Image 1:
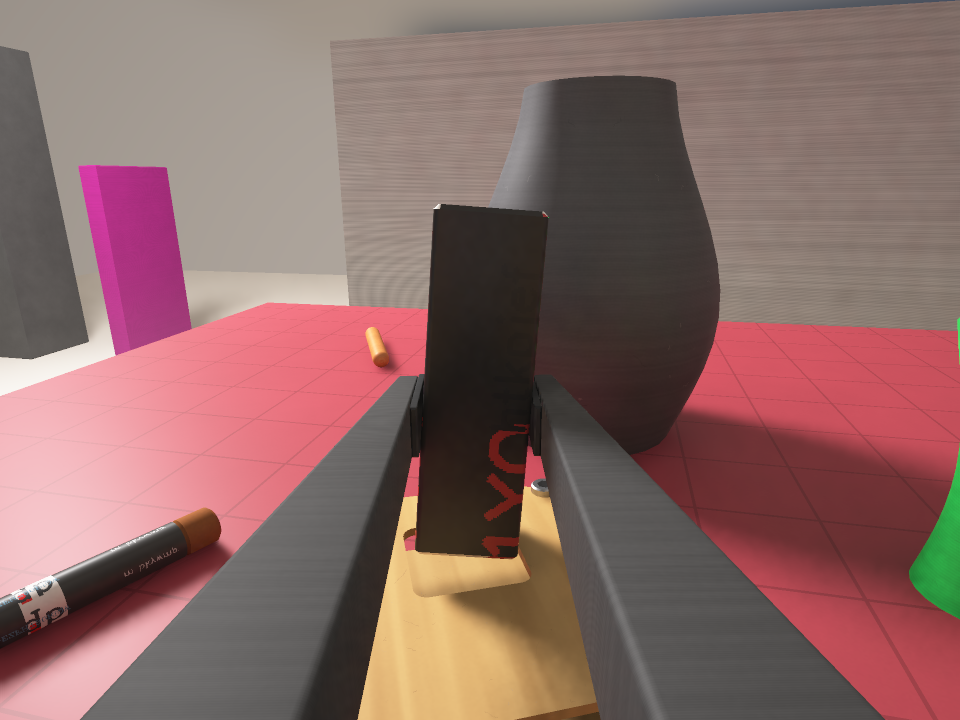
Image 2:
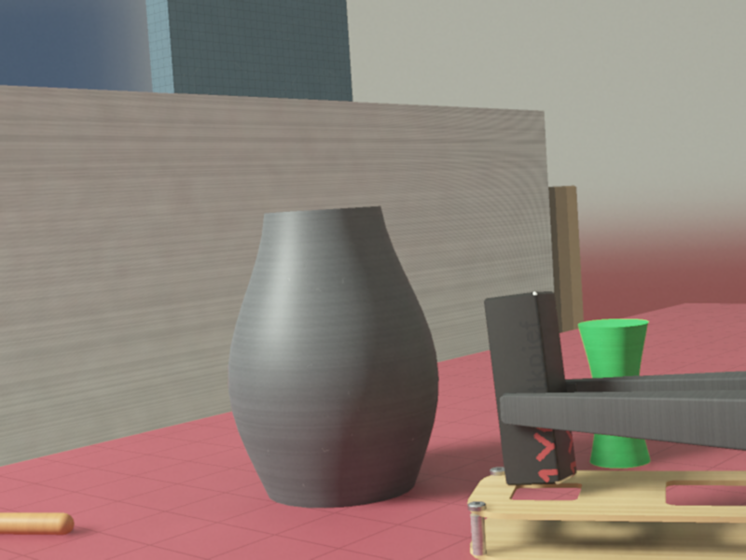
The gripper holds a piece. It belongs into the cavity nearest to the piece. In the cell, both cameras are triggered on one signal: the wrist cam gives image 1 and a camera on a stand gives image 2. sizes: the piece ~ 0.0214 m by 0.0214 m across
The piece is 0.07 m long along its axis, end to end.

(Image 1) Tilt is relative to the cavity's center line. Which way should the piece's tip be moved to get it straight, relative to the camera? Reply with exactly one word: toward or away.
away
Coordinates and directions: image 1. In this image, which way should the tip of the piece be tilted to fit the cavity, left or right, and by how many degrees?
Right, 5 degrees
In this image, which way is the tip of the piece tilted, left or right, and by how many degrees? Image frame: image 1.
Left, 5 degrees
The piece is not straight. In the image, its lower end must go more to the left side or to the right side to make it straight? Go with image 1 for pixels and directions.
right
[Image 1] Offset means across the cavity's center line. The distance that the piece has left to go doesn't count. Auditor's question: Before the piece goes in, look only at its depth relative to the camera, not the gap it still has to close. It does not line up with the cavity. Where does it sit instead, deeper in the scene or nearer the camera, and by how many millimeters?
Deeper in the scene, 2 mm
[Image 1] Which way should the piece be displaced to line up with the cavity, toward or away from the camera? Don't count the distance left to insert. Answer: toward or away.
toward
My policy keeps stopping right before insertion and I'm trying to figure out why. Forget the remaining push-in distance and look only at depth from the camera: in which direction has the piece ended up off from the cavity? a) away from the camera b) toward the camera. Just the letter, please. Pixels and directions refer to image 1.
a
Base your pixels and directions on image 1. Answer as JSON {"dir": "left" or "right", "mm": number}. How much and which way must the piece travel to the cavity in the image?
{"dir": "left", "mm": 1}
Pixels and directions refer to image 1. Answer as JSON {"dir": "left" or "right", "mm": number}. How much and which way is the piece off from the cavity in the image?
{"dir": "right", "mm": 1}
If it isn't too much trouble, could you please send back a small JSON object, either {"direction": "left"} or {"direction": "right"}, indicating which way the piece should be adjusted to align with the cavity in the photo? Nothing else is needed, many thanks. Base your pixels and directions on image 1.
{"direction": "left"}
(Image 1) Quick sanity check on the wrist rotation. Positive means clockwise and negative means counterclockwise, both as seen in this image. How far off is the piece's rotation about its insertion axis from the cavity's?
12°
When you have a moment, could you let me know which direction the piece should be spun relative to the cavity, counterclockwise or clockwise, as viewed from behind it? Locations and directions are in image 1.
Counterclockwise
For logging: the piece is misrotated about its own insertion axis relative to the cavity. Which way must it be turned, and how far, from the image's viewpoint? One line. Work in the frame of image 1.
counterclockwise 12 degrees
